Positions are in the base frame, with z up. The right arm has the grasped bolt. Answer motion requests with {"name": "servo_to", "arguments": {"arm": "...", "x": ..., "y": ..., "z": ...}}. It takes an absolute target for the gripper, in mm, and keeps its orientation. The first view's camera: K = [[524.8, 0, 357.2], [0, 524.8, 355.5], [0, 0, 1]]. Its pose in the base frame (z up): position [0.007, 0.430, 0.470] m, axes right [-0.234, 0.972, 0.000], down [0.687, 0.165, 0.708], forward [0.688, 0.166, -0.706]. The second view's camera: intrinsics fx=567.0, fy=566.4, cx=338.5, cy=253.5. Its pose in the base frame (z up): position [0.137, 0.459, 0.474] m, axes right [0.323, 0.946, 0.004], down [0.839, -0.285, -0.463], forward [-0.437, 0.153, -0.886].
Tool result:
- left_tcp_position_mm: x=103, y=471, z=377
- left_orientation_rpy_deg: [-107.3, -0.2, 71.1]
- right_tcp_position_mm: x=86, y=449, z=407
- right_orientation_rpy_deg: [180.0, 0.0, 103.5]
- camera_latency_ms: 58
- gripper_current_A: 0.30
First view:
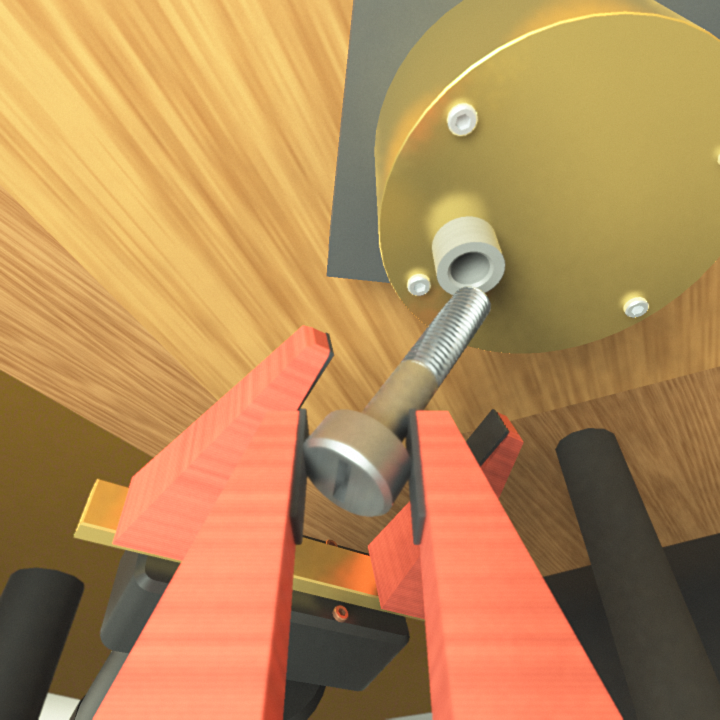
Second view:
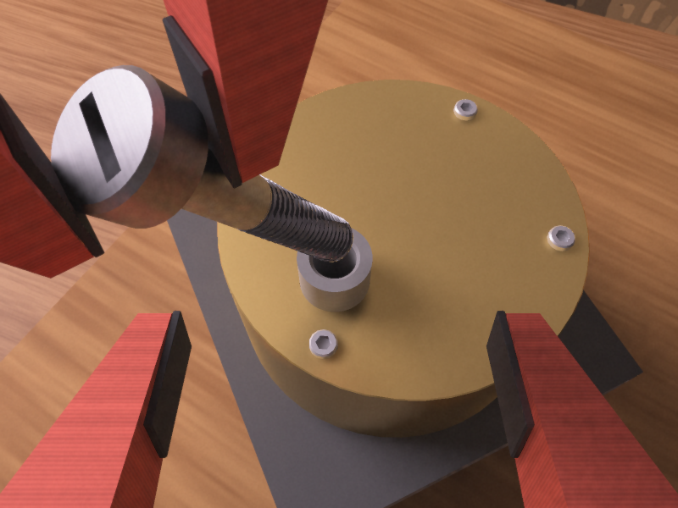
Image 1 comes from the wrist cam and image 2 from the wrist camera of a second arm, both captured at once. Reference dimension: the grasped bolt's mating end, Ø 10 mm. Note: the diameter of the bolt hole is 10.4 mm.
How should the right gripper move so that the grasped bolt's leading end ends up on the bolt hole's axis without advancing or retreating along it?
{"name": "servo_to", "arguments": {"arm": "right", "x": 84, "y": 450, "z": 407}}
